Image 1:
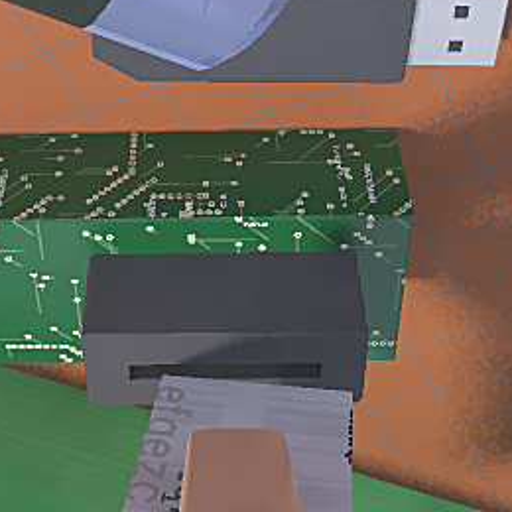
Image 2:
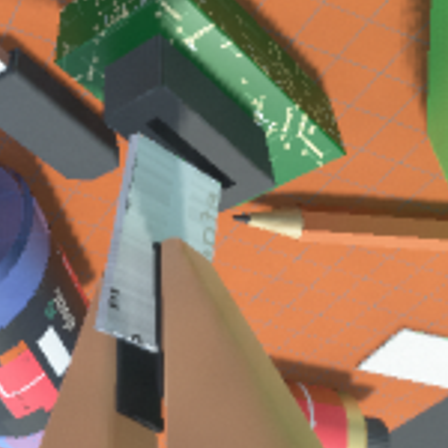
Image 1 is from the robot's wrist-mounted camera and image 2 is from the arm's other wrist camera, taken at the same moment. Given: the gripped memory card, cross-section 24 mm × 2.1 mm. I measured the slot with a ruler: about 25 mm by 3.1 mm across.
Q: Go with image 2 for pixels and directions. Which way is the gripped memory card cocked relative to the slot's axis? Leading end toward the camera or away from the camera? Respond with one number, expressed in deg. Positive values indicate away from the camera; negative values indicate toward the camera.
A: -18
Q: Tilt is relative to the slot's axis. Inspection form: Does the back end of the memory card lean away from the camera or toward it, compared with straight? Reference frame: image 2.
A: The back end leans 18° away from the camera.
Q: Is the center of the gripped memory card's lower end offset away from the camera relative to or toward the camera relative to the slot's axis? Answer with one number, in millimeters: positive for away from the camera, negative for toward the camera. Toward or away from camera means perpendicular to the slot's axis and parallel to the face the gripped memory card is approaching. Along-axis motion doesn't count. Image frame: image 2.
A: -2.9
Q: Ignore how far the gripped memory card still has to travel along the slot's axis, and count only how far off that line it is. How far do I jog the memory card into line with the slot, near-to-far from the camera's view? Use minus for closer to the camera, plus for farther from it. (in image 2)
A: +2.9 mm
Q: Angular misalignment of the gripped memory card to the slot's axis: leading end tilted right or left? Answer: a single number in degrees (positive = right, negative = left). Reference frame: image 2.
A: +12
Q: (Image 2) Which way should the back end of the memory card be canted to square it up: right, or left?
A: It should be canted right.
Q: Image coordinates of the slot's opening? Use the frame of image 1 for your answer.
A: (224, 371)
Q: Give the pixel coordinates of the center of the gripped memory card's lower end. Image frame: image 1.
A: (256, 389)
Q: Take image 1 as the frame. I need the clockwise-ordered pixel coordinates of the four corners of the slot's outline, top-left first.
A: (127, 364), (321, 363), (320, 378), (129, 379)
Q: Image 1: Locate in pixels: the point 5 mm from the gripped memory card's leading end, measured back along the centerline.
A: (252, 413)
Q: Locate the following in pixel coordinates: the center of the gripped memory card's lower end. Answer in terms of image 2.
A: (177, 159)
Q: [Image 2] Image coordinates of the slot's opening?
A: (192, 155)
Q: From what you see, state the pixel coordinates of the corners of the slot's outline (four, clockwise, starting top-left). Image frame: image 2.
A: (144, 124), (157, 116), (237, 184), (224, 190)
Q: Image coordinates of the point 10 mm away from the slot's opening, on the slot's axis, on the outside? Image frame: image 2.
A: (196, 199)
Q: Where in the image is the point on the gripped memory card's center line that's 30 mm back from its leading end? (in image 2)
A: (152, 335)
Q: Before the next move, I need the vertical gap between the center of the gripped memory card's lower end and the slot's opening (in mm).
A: 3.3 mm
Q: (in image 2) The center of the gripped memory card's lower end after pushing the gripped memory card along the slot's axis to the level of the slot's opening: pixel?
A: (176, 145)
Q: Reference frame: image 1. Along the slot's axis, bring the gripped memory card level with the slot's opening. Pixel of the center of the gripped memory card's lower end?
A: (255, 368)
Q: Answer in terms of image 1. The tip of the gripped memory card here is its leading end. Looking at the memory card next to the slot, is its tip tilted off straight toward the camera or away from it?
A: Its tip is tilted off away from the camera.
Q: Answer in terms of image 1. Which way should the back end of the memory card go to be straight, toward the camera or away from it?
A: Away from the camera, by 20°.
